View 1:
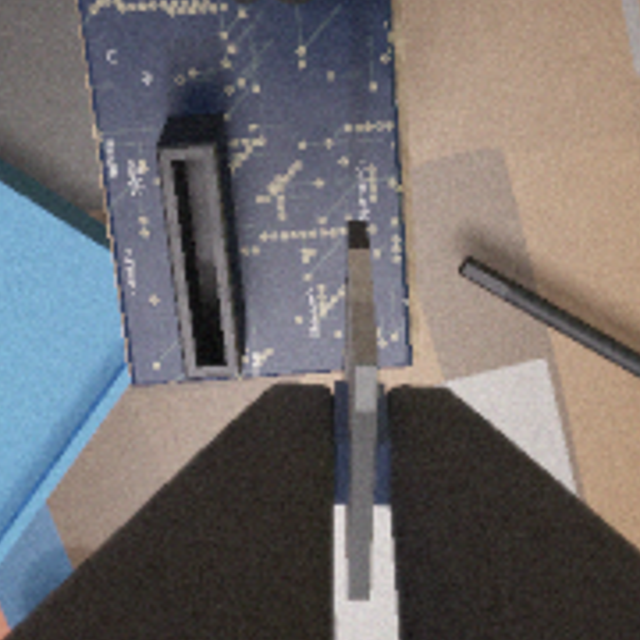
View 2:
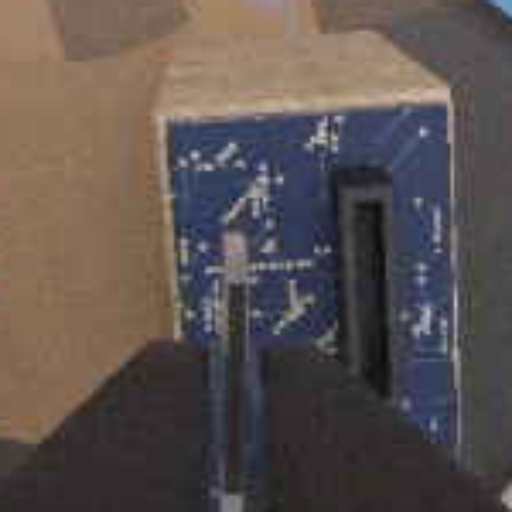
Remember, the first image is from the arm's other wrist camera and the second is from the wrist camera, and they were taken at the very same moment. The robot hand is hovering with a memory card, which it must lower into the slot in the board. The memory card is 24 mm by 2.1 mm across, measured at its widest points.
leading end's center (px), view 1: [354, 325]
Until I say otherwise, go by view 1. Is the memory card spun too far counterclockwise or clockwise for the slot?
Clockwise
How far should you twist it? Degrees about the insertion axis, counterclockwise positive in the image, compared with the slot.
+5
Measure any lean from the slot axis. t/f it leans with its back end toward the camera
false
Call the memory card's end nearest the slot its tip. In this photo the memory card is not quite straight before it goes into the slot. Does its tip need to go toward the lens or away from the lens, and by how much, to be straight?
Away from the lens, 3°
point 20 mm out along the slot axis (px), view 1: [183, 333]
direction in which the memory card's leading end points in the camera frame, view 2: [-0.01, -0.21, 0.98]
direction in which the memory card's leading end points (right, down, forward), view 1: [-0.02, -0.43, 0.90]
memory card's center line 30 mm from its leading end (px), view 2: [234, 406]
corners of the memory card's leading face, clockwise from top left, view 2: [223, 220], [242, 221], [237, 429], [219, 428]
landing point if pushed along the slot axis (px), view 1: [352, 276]
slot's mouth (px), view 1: [199, 265]
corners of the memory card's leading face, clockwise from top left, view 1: [347, 219], [367, 220], [361, 423], [342, 423]
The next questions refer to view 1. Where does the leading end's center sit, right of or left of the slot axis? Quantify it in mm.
right, 18 mm
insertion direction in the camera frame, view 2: [-0.01, -0.26, 0.97]
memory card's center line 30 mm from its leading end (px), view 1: [361, 475]
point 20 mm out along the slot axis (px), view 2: [393, 352]
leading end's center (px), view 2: [230, 326]
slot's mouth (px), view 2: [372, 301]
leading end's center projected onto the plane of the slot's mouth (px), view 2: [229, 291]
